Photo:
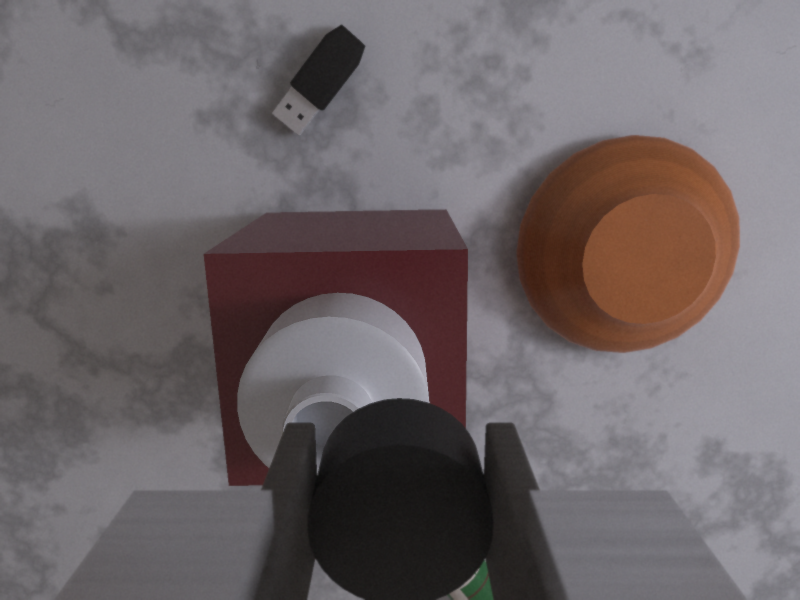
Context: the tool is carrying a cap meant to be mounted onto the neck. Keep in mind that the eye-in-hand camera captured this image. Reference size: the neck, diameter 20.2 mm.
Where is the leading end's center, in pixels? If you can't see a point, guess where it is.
(400, 470)
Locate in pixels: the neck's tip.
(327, 435)
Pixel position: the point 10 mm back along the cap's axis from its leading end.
(400, 508)
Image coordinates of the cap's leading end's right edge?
(478, 480)
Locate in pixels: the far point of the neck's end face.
(322, 474)
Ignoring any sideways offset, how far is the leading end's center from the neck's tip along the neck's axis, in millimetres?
36 mm
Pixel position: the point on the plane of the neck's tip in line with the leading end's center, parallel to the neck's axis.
(400, 378)
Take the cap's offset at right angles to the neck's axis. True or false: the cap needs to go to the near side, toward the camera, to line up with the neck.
False
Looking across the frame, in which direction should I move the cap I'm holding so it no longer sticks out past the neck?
To the left.
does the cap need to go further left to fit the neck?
yes
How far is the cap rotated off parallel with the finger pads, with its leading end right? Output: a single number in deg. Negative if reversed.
0
